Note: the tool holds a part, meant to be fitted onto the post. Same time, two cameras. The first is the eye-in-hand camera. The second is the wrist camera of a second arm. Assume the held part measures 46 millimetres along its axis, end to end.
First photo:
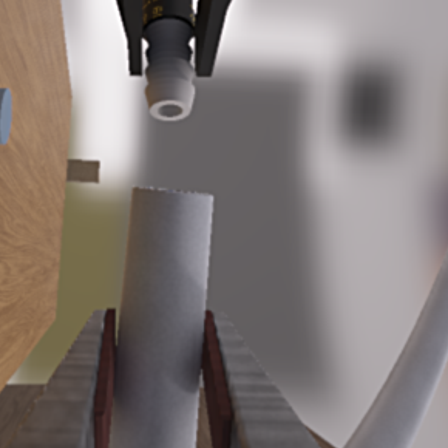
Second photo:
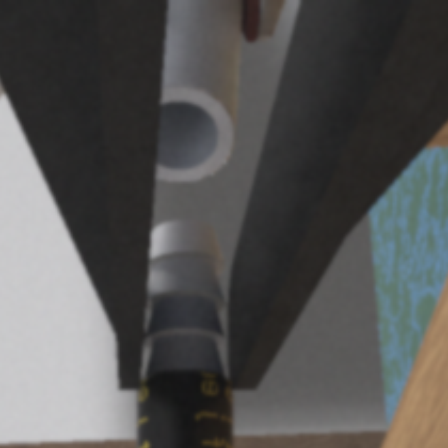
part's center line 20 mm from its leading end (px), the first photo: [163, 297]
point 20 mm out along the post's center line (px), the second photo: [182, 93]

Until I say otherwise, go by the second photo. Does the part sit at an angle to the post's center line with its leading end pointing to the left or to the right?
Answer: left

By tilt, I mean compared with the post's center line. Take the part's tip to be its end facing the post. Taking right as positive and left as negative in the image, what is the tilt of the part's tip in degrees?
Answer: -4°

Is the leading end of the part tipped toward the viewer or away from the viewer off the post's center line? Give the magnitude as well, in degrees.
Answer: 22 degrees toward

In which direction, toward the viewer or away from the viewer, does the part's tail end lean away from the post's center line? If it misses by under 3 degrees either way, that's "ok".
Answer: away
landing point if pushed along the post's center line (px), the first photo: [170, 119]
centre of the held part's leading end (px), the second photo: [178, 136]
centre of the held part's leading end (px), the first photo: [172, 190]
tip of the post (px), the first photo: [170, 110]
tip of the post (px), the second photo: [183, 234]
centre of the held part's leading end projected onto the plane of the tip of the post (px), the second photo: [179, 246]

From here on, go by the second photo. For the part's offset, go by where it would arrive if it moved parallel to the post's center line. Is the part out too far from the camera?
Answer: Yes
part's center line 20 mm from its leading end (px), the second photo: [186, 46]

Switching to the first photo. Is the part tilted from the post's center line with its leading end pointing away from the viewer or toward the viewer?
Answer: toward
